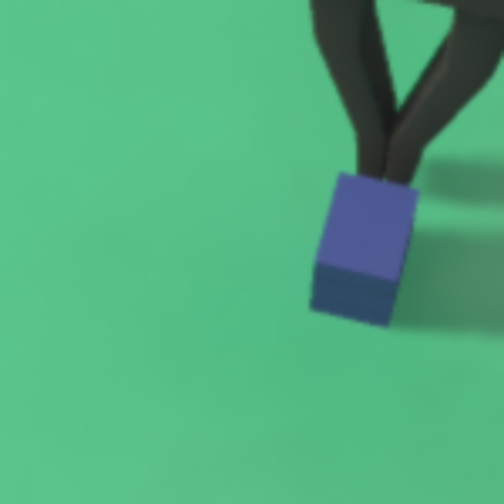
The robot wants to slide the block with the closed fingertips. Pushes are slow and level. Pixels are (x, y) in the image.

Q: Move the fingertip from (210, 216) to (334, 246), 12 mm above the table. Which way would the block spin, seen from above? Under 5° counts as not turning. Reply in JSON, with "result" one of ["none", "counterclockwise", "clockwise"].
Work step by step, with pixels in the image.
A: In the image, it goes mostly right.
The center of mass is at (363, 250).
The push's line passes through the center of mass.
Pushing right, through the center of mass, slides it with almost no turn.
Answer: {"result": "none"}
